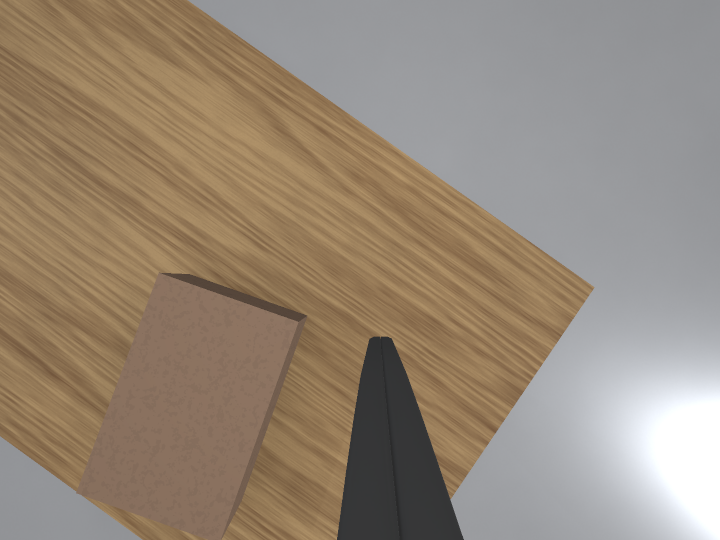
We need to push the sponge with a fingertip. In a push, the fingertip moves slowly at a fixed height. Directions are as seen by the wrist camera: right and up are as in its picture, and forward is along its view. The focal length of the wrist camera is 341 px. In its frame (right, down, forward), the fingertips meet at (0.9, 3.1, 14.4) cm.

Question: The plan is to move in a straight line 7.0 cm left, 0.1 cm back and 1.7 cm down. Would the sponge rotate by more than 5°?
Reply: Yes

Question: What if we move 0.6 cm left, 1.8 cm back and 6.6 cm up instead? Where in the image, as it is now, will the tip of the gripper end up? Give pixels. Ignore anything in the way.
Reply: (368, 173)
